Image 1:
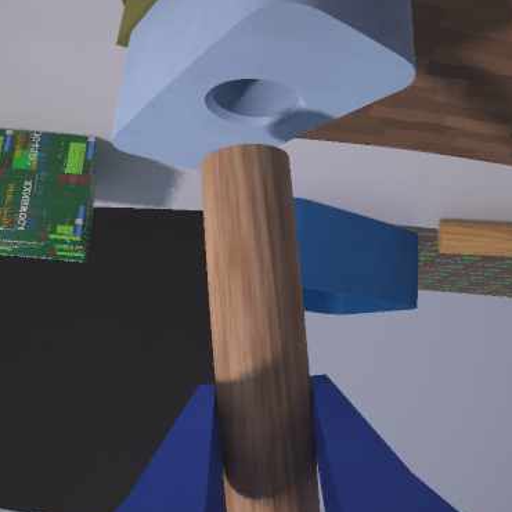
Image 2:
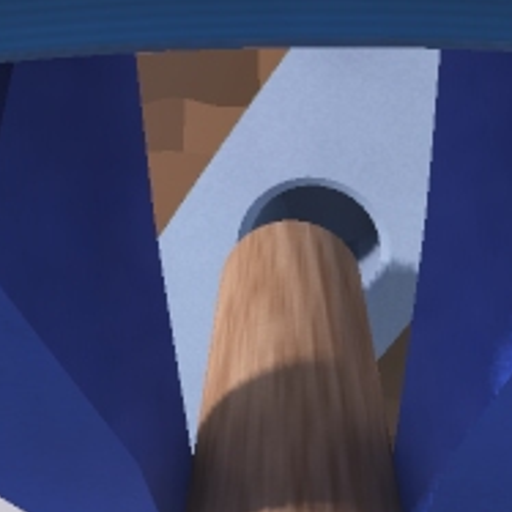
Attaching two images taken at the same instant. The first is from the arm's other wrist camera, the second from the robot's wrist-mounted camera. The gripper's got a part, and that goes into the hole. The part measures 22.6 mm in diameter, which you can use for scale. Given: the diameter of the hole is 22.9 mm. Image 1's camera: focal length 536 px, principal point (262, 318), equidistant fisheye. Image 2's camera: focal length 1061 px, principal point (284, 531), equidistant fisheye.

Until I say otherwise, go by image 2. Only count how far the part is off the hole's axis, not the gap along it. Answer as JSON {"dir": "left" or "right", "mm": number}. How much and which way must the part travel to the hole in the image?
{"dir": "right", "mm": 1.2}
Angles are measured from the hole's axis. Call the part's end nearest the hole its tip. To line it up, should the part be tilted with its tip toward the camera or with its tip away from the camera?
Tilt it 2.8° with its tip toward the camera.
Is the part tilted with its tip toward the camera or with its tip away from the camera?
It's tilted 2.8° with its tip away from the camera.
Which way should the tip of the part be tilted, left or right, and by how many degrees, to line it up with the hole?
Right, 7.8 degrees
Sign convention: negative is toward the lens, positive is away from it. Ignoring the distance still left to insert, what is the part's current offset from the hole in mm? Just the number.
1.0
